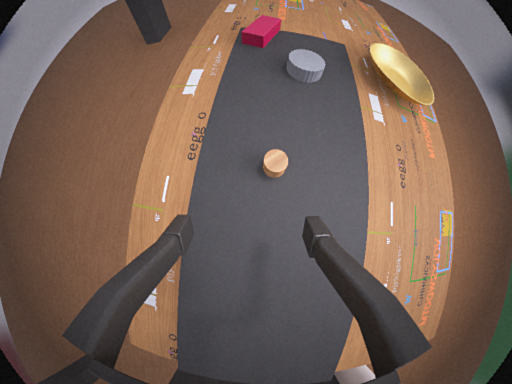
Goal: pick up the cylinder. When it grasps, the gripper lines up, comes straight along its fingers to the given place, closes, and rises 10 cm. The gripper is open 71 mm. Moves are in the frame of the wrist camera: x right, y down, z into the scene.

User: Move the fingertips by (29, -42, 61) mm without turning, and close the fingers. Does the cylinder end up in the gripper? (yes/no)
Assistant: no
